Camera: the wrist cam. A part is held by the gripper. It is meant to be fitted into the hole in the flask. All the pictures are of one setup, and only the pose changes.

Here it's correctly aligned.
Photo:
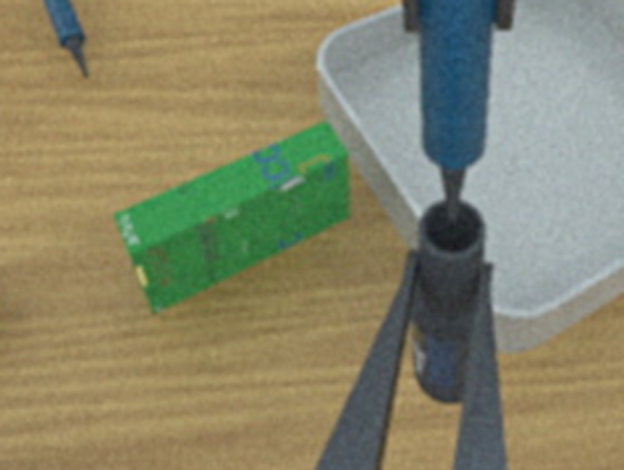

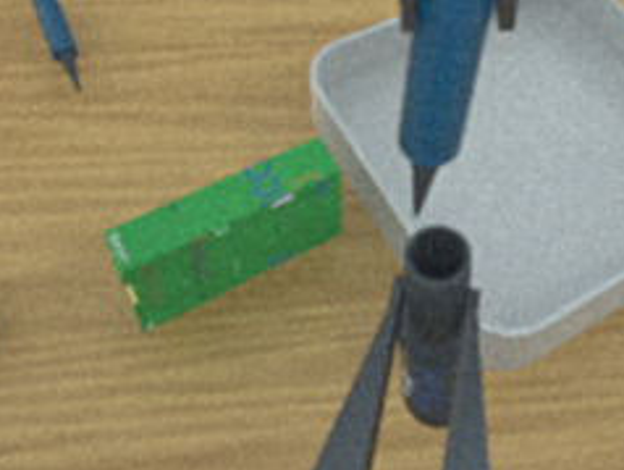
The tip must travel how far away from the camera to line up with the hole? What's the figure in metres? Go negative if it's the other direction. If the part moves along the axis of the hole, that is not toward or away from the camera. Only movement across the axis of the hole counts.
-0.0059

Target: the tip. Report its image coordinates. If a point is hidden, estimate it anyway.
[416, 214]

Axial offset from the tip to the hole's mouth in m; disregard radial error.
0.0073 m

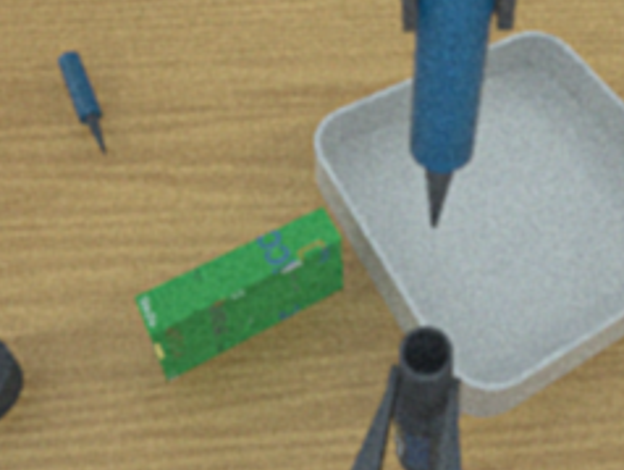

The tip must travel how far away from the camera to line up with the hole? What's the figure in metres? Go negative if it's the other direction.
+0.0002

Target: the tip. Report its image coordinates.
[434, 225]

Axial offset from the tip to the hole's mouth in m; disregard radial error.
0.0667 m

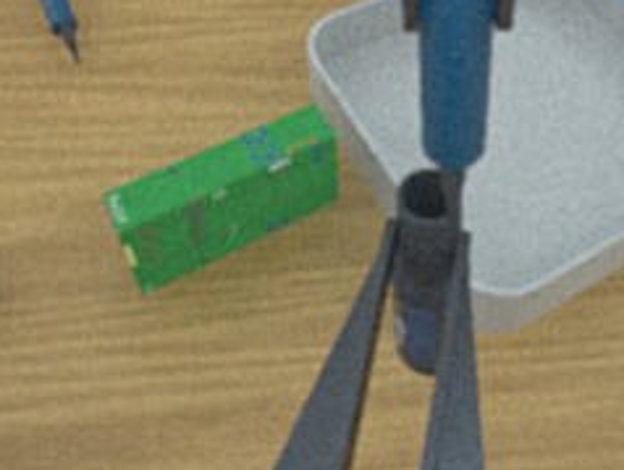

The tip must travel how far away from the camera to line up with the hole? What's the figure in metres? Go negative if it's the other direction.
+0.0065

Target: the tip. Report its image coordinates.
[452, 218]

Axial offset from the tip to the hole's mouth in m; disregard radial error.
0.0001 m

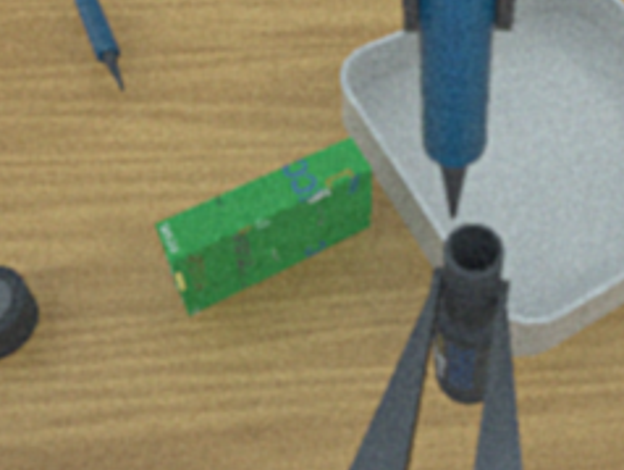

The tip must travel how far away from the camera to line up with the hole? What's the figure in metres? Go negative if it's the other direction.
+0.0081

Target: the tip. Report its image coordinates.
[453, 216]

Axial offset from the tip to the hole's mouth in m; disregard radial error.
0.0282 m

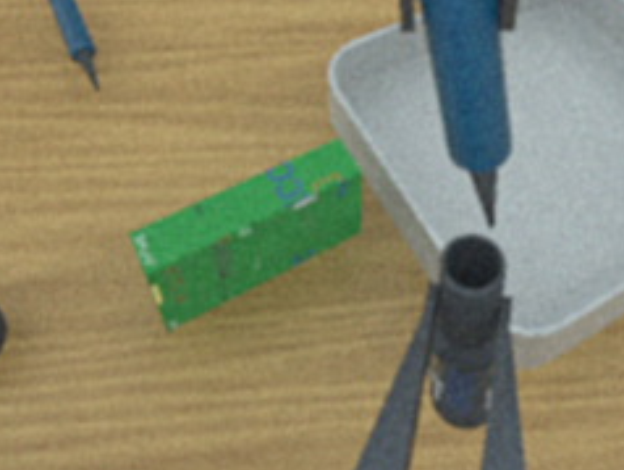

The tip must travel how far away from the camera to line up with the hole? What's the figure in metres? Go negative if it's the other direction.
-0.0032

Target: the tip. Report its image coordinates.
[491, 225]

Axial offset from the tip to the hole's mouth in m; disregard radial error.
0.0121 m

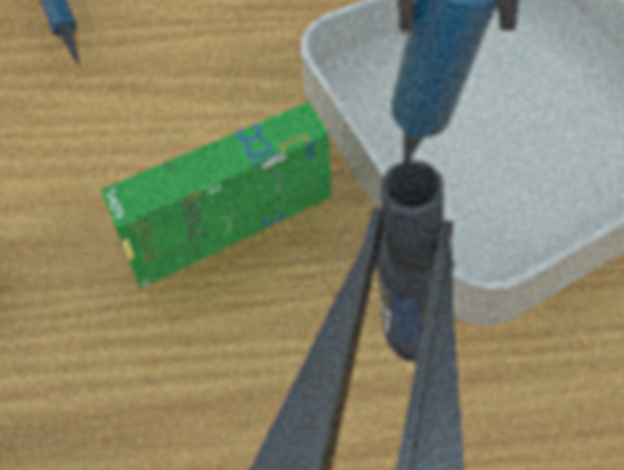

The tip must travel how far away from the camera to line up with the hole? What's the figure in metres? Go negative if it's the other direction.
-0.0010

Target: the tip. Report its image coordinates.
[405, 161]

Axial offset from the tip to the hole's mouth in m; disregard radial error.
0.0084 m

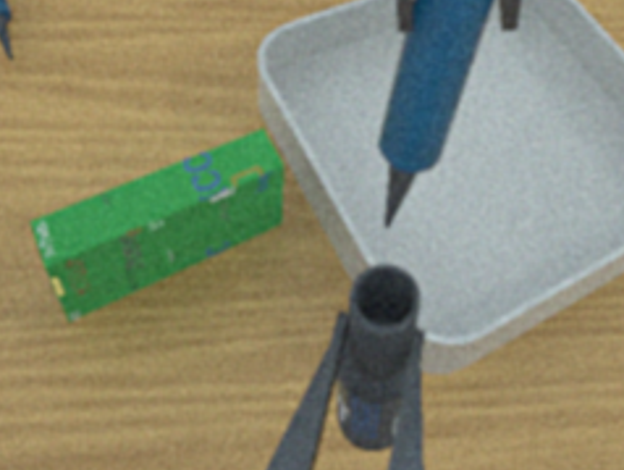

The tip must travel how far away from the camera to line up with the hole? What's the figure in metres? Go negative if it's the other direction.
-0.0137

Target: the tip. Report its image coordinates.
[387, 225]

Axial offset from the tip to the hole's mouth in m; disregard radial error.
0.0065 m
